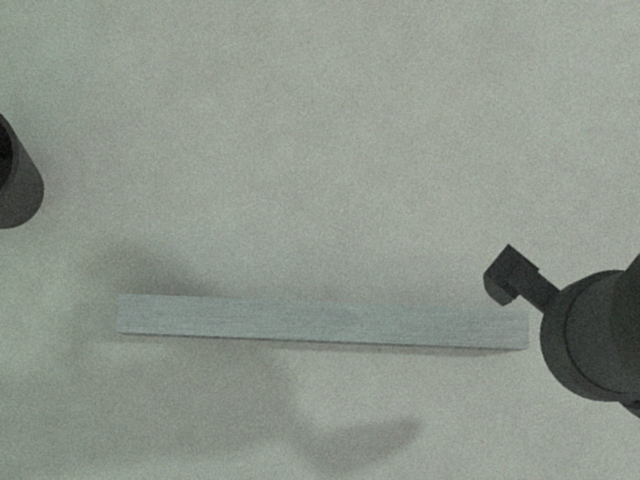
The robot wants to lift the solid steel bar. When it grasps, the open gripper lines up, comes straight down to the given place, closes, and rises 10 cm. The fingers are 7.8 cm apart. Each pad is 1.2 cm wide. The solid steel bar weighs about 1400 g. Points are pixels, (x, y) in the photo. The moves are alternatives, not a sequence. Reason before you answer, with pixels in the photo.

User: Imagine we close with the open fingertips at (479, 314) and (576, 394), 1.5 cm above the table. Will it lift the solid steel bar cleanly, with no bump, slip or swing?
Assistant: Way in: a finger hits the solid steel bar at (475, 317).
Answer: No

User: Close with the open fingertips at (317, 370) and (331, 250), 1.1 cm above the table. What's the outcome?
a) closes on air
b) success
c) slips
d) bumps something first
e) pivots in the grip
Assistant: Way in: clear.
The fingers overlap it by 1.9 cm from their tips.
Width at the pads: 2.4 cm
Once gripped, the pads press on it head-on.
Weight: about 1400 g
Center of mass: (322, 323), 0.1 cm horizontally from the middle of where it's gripped
The pads can hold that.
Answer: b

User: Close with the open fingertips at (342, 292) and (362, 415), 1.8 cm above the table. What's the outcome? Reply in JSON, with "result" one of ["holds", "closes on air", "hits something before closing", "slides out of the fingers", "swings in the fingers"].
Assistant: Way in: clear.
The fingers overlap it by 1.3 cm from their tips.
Width at the pads: 2.7 cm
Once gripped, the pads press on it about 15° from head-on.
Weight: about 1400 g
Center of mass: (322, 323), 1.6 cm horizontally from the middle of where it's gripped
That's more twist than the pads can resist.
Answer: {"result": "swings in the fingers"}
